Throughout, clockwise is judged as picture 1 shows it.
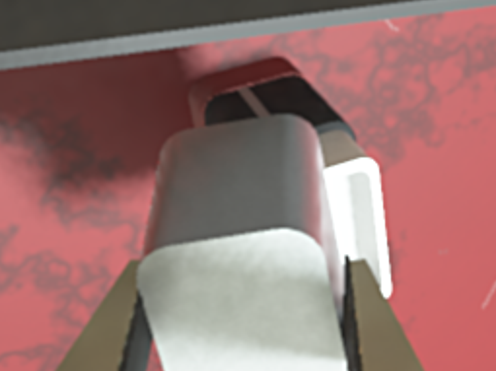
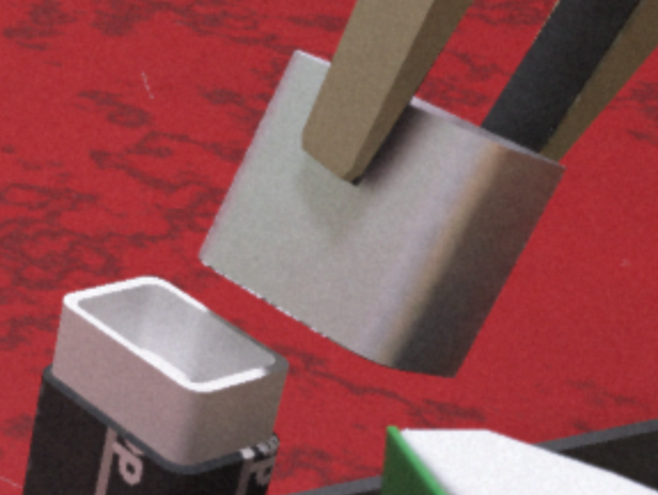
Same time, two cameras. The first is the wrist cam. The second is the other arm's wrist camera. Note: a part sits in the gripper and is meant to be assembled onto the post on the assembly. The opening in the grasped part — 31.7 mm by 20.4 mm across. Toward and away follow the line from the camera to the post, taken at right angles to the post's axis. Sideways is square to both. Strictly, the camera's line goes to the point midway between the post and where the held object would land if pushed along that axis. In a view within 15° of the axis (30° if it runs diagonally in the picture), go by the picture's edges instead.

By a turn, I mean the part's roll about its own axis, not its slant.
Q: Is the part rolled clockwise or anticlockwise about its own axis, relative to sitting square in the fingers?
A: Anticlockwise
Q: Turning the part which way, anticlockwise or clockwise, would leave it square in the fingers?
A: Clockwise
